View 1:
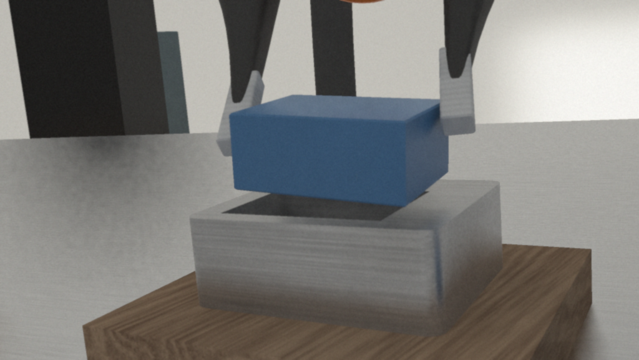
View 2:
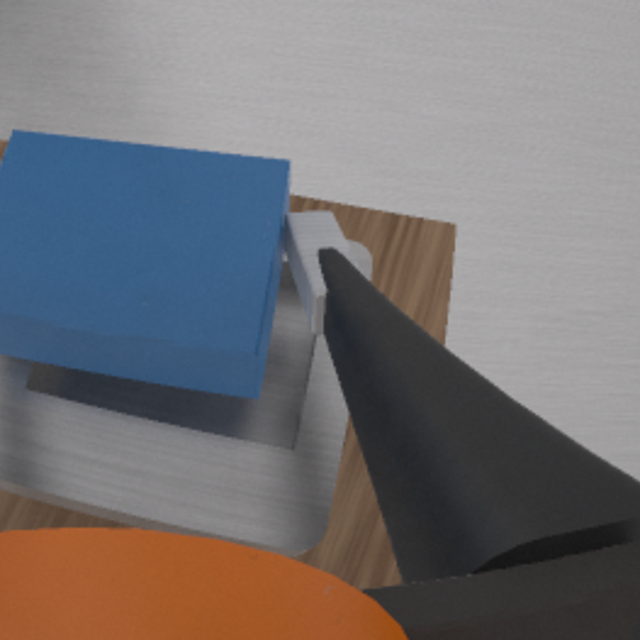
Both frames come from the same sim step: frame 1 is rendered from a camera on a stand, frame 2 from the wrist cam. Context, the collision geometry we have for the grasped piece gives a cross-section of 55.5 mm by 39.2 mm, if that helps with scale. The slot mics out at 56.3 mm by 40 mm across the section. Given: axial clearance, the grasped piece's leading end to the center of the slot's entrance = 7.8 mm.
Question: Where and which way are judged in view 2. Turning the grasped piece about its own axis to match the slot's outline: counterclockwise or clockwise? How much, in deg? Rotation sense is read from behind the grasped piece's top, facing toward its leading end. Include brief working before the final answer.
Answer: Across its leading end, its midline runs from (16, 268) to (272, 306)
Matched to the slot, that would run from (18, 264) to (271, 310)
So it's rolled about 2° counterclockwise
=> 2 deg clockwise

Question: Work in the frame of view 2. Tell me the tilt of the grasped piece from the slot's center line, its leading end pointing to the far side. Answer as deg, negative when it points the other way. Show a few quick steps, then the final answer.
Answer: If it were straight, the grasped piece would be seen about 22° from end-on
It's seen about 26° from end-on
Its top leans 26 - 22 = 4° to the far side, so its leading end points to the near side
=> -4

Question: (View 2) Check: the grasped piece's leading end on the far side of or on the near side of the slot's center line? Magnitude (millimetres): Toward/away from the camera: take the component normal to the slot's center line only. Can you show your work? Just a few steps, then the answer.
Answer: View 2: leading end at (140, 287), slot at (180, 330)
View 1: leading end at (343, 181), slot at (326, 202)
Let g be the gap along the axis, d the offset away from view 2's camera, and s the offset to the right in view 2
s ≈ -6.7 mm
In view 2 it looks 9.5 mm out along the axis: 0.32 g + 0.95 d + 0.06 s = 9.5
In view 1 it looks 5.9 mm out along the axis: 0.98 g - 0.21 d + 0.02 s = 5.9
Solving: g = 7.8 mm, d = 7.8 mm
=> 7.8 mm to the far side

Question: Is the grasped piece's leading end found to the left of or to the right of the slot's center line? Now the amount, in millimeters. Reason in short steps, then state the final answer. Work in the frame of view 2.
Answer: Leading end at (140, 287), slot at (180, 330)
Gap along the axis ≈ 7.8 mm
Pushed straight in, it lands at (143, 301)
Its miss has a component of 31.8 px left
Scale that way ≈ 4.77 px/mm
Offset = 31.8 / 4.77 = 6.7 mm
=> 6.7 mm left

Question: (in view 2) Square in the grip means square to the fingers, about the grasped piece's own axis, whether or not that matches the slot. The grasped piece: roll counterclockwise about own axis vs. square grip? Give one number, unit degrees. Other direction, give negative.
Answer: -14

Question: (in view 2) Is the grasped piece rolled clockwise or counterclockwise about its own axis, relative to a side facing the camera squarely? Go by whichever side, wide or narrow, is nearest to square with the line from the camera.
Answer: Clockwise

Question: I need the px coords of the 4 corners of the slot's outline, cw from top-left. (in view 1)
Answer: (220, 213), (285, 187), (429, 191), (380, 220)

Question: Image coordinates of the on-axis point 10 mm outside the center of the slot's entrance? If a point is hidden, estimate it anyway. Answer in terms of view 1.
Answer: (324, 171)

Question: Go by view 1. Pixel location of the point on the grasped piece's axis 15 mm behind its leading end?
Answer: (342, 134)

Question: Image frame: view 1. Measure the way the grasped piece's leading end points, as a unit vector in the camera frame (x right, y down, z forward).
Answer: [0.04, 0.97, 0.26]

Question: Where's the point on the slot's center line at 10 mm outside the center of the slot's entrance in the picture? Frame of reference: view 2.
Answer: (178, 314)

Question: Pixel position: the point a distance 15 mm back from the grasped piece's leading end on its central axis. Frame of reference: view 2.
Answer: (129, 254)

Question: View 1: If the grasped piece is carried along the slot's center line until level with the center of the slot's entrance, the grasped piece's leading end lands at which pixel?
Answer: (345, 206)

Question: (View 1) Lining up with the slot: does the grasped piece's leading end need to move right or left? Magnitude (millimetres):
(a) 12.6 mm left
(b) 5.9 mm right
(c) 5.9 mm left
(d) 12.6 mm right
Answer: c

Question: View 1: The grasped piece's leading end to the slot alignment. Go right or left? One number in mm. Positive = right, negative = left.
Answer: -5.9
